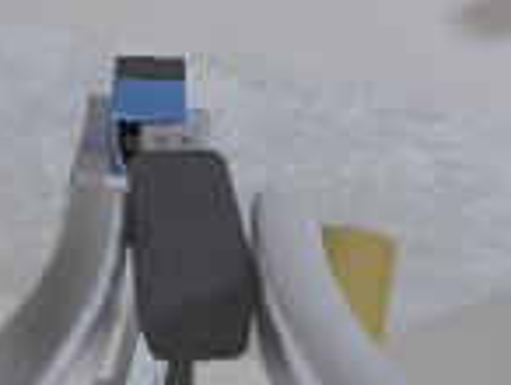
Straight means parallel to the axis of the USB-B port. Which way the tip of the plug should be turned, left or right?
It should be turned to the right.

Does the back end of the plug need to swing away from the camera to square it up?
No

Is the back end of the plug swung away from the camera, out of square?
Yes

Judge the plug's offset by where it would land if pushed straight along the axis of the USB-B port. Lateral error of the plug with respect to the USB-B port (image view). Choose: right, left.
Right

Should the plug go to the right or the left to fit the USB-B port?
It should go to the left.

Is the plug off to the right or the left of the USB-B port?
It's off to the right.

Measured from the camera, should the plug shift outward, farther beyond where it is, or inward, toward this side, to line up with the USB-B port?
Outward
